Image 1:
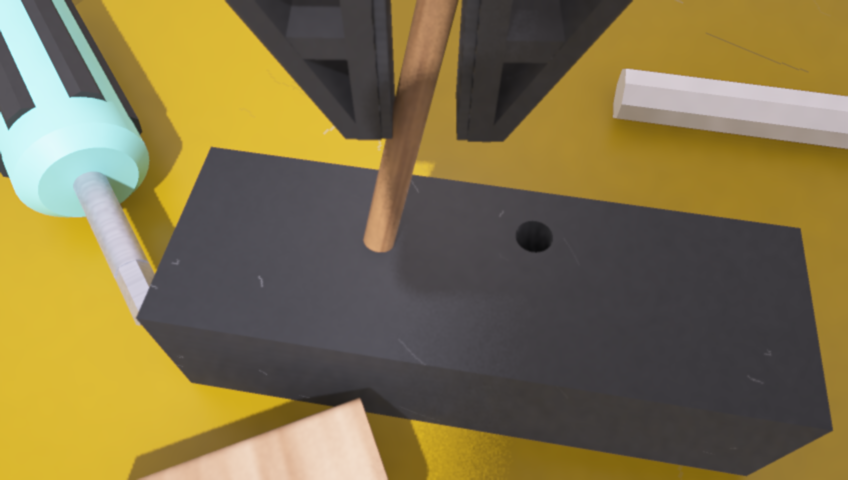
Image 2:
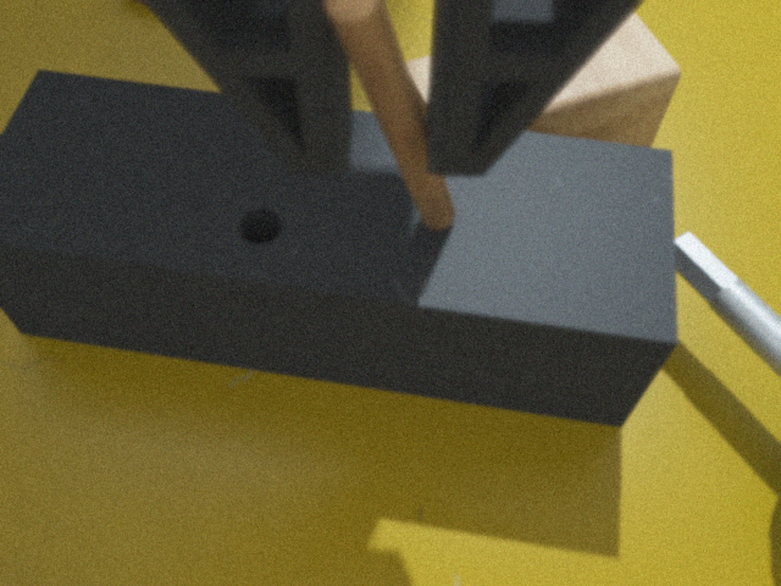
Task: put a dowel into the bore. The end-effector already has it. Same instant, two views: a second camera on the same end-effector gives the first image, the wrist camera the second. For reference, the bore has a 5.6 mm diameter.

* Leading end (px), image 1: (378, 241)
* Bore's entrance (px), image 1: (534, 236)
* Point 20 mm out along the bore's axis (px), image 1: (558, 149)
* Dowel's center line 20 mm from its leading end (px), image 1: (406, 127)
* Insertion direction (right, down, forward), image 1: [-0.01, 0.53, 0.85]
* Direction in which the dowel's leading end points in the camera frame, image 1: [-0.22, 0.72, 0.66]
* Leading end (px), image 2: (438, 213)
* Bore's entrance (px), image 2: (260, 226)
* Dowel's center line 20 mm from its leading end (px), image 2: (410, 142)
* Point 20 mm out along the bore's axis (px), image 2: (236, 114)
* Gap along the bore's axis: 0.9 mm
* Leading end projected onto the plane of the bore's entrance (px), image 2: (438, 218)
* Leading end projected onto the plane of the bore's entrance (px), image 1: (379, 244)
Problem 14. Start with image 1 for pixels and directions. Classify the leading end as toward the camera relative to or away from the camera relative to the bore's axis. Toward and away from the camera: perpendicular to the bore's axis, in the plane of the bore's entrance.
Toward
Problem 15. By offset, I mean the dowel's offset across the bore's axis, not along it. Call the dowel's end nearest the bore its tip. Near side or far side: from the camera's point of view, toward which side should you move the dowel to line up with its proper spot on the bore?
Far side
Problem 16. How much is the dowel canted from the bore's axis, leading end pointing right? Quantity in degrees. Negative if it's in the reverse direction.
-11
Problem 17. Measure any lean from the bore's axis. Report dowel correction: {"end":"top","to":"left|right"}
{"end":"top","to":"left"}
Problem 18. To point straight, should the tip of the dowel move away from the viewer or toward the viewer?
away
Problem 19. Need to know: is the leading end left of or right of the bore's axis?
Left
